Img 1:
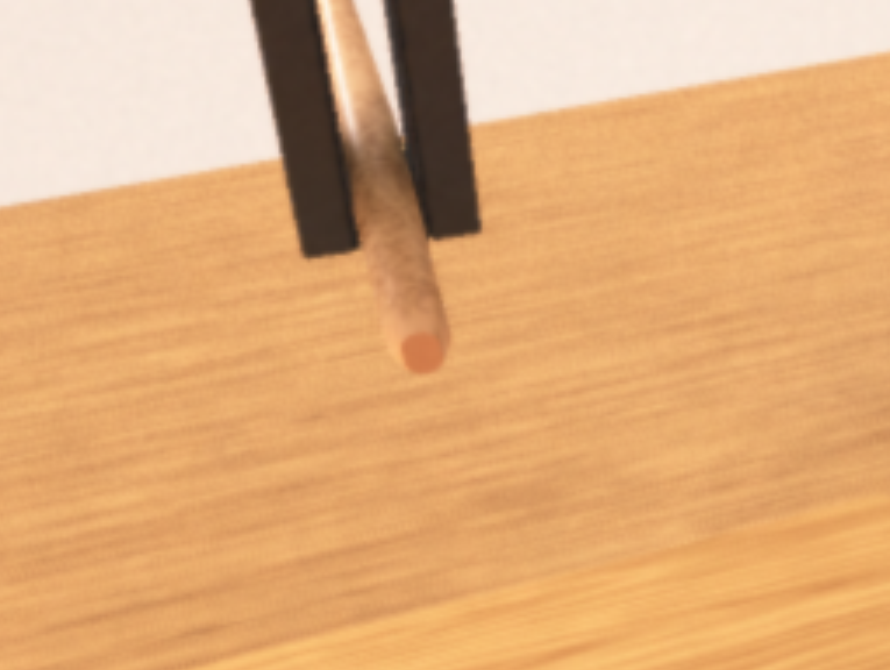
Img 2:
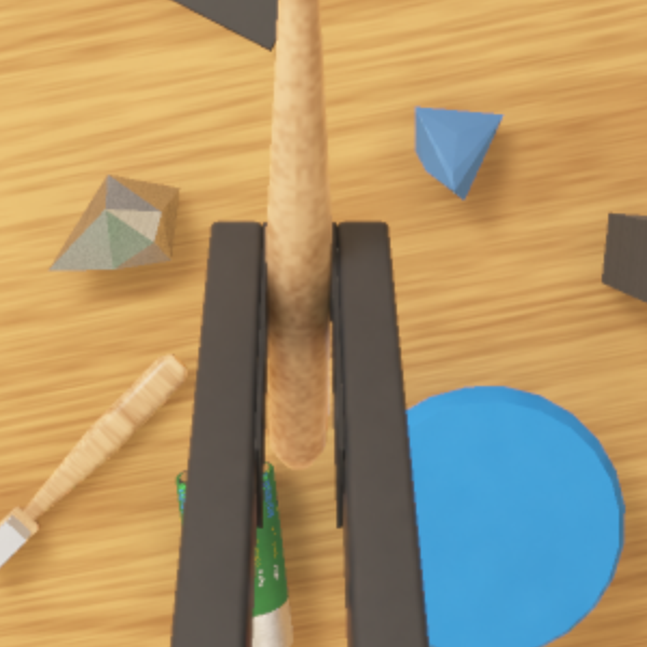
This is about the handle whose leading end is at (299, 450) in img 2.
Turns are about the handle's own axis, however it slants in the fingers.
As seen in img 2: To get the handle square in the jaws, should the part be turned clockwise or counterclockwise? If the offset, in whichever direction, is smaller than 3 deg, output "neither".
Counterclockwise
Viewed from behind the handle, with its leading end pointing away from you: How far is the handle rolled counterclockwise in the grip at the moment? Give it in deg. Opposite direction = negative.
-5
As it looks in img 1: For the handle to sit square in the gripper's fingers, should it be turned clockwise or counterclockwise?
Clockwise
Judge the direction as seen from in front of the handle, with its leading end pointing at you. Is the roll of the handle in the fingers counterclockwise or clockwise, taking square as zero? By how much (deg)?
Counterclockwise, 5 deg
